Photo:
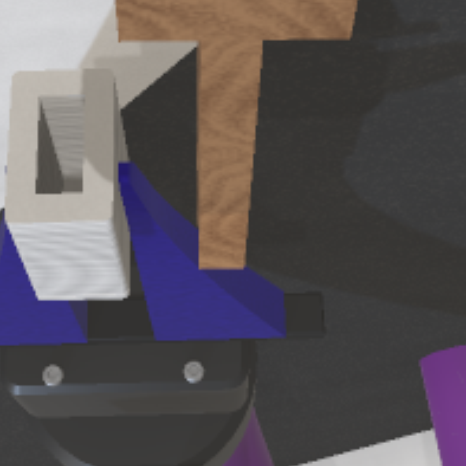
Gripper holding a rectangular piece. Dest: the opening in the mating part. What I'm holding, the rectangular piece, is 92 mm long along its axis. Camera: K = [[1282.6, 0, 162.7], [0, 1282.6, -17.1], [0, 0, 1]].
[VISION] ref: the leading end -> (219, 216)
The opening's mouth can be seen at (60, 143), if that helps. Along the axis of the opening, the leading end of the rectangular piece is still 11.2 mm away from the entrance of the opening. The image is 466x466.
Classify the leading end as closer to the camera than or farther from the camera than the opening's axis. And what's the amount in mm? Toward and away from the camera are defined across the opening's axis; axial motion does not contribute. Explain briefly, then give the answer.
Leading end at (219, 216), opening at (60, 143)
Gap along the axis ≈ 11.2 mm
Pushed straight in, it lands at (220, 244)
Its miss has a component of 126.8 px closer to the camera
Scale that way ≈ 6.15 px/mm
Offset = 126.8 / 6.15 = 20.6 mm
=> closer, 20.6 mm
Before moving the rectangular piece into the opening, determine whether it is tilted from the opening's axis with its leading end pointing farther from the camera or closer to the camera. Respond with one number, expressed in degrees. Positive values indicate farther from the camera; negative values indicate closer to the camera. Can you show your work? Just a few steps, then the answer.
If it were straight, the rectangular piece would be seen about 21° from end-on
It's seen about 24° from end-on
Its rear end leans 24 - 21 = 3° farther from the camera, so its leading end points closer to the camera
=> -3
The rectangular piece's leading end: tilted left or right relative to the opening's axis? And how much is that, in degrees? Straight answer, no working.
left, 2°
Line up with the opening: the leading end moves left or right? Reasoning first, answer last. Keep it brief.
Leading end at (219, 216), opening at (60, 143)
Gap along the axis ≈ 11.2 mm
Pushed straight in, it lands at (220, 244)
Its miss has a component of 141.1 px right
Scale that way ≈ 6.6 px/mm
Offset = 141.1 / 6.6 = 21.4 mm
=> left
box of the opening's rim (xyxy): [35, 94, 84, 194]
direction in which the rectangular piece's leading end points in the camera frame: [0.02, 0.56, 0.83]
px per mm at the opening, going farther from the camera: 5.8
